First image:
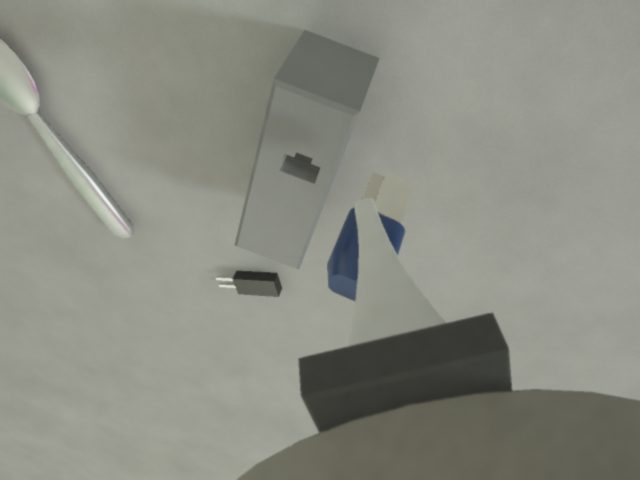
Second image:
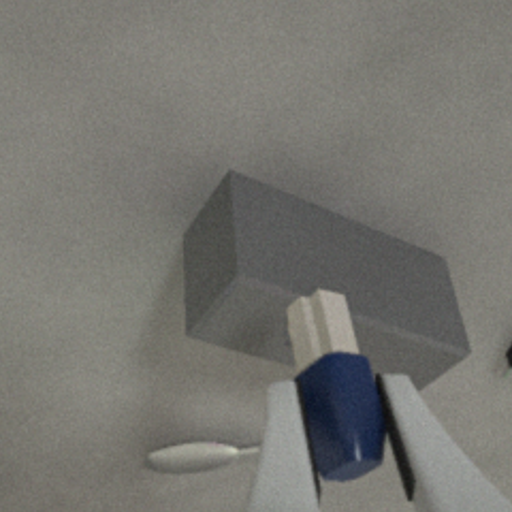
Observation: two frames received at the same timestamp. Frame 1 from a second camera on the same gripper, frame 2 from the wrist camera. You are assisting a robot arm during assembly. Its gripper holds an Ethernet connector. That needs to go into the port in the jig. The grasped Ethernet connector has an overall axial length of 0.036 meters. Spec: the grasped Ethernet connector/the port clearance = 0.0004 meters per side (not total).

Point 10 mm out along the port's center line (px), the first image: (291, 187)

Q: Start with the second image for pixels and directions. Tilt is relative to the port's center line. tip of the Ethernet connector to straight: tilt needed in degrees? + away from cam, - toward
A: +7°
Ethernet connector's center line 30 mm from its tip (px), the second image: (345, 439)

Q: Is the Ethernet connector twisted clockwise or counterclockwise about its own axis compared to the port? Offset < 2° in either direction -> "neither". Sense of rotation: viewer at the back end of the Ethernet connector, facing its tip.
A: neither

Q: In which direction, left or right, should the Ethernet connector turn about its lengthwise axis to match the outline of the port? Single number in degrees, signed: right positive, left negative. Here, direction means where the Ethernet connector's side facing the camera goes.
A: 0

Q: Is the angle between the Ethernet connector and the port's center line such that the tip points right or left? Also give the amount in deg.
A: Left, 4°

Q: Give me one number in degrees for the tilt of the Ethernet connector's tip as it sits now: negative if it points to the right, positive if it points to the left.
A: +4°
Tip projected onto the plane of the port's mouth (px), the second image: (306, 248)
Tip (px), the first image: (389, 187)
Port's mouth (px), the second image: (307, 334)

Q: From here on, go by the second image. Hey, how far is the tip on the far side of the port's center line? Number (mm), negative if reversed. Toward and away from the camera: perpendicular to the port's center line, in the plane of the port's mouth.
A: -32.0

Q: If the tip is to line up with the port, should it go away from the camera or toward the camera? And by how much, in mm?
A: Away, 32.0 mm
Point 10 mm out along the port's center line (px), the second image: (311, 367)
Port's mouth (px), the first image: (299, 169)
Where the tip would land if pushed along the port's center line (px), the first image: (397, 154)
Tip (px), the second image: (314, 306)
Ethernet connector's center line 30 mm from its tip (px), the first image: (358, 269)
